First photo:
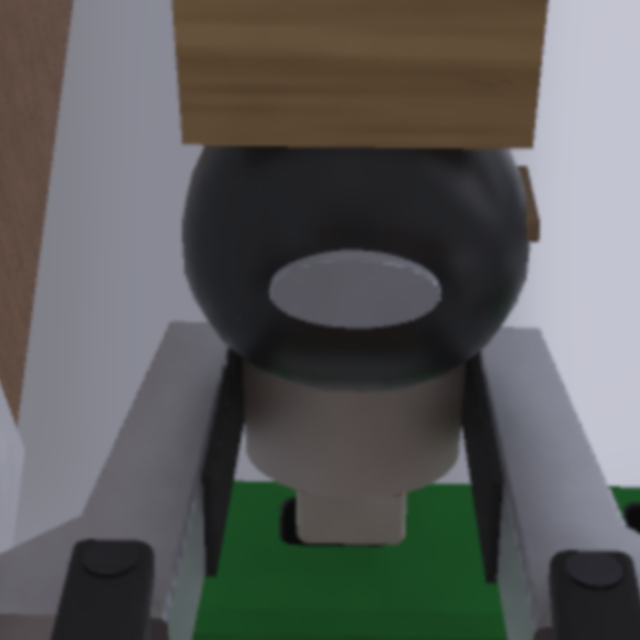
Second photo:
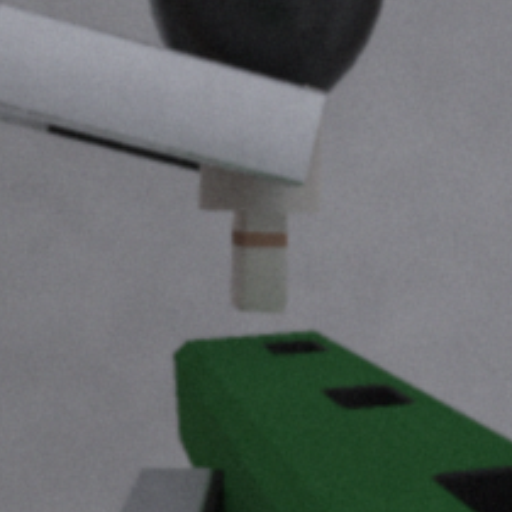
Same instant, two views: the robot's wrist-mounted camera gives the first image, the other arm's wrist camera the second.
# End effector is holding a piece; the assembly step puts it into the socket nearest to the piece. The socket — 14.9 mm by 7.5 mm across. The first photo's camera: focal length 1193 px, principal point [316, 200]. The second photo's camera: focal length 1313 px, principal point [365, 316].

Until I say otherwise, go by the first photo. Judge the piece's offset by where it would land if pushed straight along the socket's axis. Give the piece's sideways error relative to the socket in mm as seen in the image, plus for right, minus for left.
+2 mm
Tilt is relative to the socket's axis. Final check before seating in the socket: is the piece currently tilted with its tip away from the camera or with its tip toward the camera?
It is tilted with its tip 5° toward the camera.
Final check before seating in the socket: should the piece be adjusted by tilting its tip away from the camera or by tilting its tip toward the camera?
It should be adjusted by tilting its tip 5° away from the camera.
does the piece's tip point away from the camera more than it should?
no
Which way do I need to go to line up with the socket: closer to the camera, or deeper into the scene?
Deeper into the scene.
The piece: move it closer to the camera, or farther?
Farther
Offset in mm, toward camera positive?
5 mm
